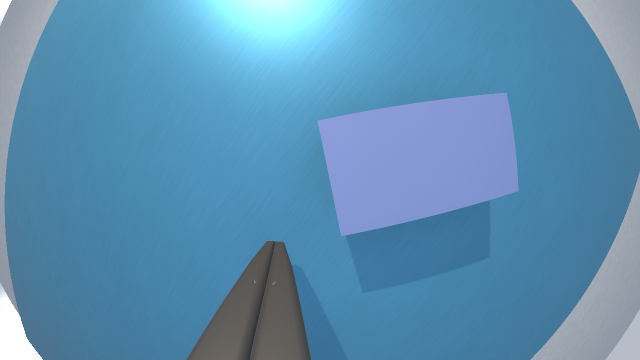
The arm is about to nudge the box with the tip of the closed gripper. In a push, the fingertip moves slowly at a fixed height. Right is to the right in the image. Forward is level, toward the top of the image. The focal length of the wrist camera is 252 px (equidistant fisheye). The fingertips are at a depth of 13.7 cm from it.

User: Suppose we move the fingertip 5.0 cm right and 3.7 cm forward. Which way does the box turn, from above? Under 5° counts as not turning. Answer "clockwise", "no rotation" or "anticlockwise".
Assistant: no rotation

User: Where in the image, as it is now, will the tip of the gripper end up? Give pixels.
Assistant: [369, 183]

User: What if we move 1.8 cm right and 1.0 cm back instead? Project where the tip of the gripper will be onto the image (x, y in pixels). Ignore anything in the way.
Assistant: [308, 265]

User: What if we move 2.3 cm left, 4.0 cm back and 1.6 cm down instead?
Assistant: [252, 289]

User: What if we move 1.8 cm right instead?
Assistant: [308, 249]

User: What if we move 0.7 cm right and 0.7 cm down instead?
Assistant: [291, 244]
